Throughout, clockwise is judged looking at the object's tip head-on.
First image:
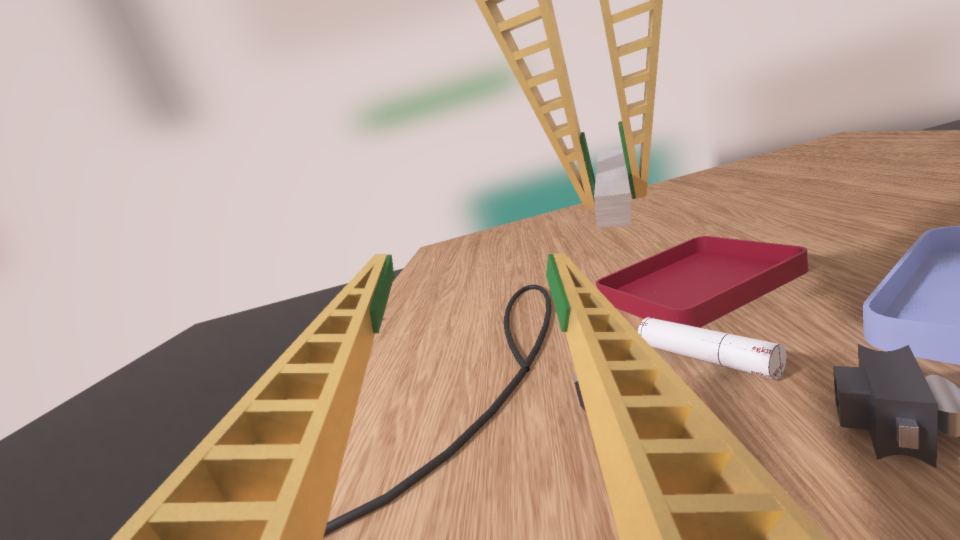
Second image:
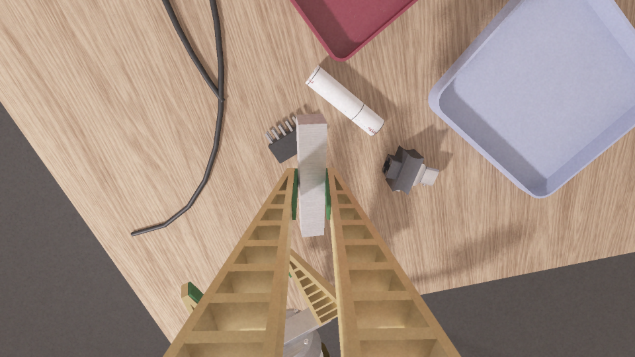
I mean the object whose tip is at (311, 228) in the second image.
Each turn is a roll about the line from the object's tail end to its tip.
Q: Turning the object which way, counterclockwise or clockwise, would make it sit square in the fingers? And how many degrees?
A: 7° counterclockwise
